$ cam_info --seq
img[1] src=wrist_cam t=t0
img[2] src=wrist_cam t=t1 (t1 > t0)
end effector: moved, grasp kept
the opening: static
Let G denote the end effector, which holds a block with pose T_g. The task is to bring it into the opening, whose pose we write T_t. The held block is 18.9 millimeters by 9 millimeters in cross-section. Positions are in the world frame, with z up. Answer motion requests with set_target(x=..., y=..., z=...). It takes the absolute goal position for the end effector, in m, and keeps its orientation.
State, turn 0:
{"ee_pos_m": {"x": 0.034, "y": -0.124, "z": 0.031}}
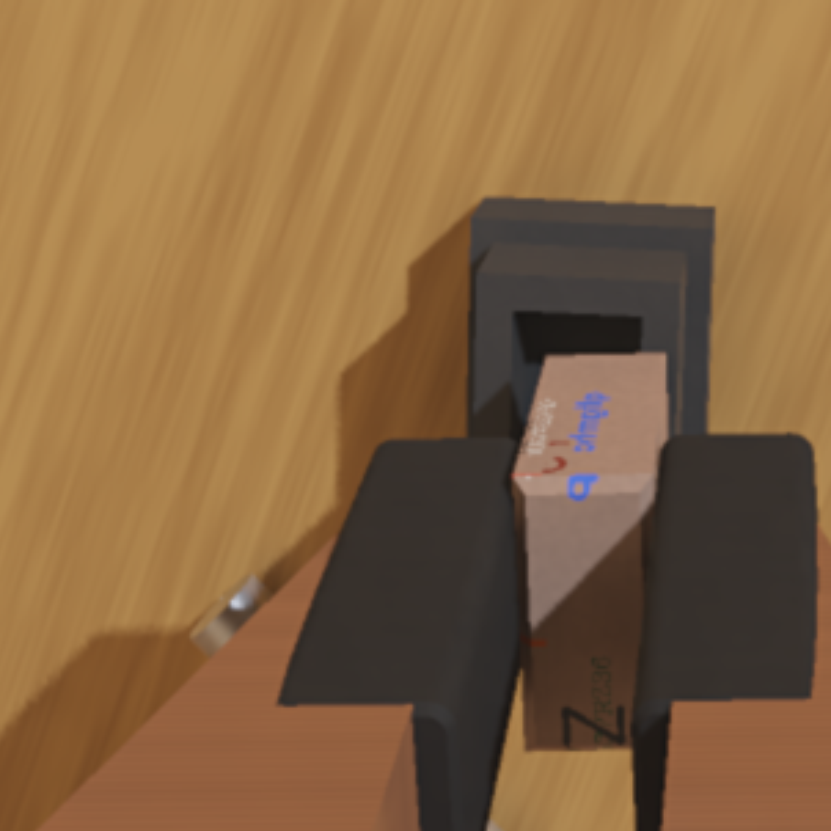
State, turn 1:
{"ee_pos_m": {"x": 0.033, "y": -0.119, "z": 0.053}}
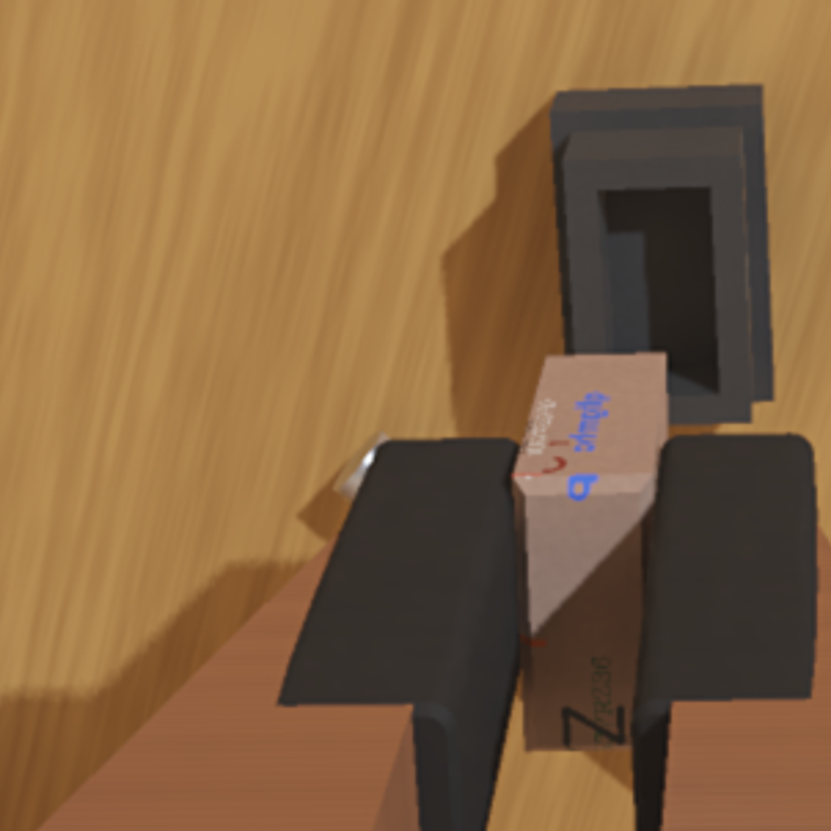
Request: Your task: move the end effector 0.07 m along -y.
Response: set_target(x=0.033, y=-0.189, z=0.053)

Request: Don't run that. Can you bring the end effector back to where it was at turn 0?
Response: set_target(x=0.034, y=-0.124, z=0.031)
